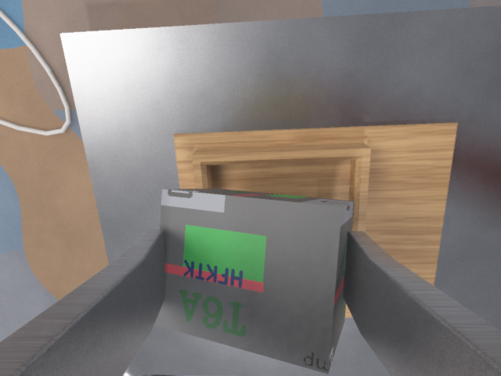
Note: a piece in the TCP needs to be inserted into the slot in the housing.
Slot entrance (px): (281, 219)
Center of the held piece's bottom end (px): (276, 250)
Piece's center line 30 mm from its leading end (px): (248, 265)
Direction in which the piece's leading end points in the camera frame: [0.38, 0.00, 0.93]
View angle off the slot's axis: 24.3°
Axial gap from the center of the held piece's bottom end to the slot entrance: 19 mm
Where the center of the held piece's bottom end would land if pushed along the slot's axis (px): (275, 229)
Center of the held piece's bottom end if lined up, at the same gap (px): (282, 239)
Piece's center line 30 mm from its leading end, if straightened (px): (277, 295)

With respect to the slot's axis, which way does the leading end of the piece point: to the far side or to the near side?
Far side

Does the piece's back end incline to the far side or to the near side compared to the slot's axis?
Near side

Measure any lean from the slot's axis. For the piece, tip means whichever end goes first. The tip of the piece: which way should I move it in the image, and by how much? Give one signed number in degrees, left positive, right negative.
17.6°

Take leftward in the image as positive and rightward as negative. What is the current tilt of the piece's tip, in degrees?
-17.6°

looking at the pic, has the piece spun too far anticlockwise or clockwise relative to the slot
clockwise

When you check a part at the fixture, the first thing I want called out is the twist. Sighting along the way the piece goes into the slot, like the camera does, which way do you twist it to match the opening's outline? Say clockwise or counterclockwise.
counterclockwise

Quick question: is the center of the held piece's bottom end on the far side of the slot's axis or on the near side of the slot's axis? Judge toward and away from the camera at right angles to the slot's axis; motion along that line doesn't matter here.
Far side
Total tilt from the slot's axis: 26.1°
